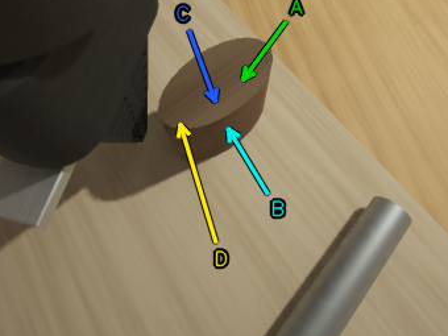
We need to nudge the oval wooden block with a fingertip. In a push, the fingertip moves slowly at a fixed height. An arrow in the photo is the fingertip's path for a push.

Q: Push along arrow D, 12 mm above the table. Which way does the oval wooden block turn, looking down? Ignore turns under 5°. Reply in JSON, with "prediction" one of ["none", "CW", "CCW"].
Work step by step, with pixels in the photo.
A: The push goes from [215, 241] to [180, 125].
In the photo, it goes mostly up.
The center of mass is at [219, 102]. Projected to the push's height, it's at [219, 111].
The push's line passes left of the center of mass.
Pushing up, left of the center of mass, turns it clockwise.
Answer: {"prediction": "CW"}
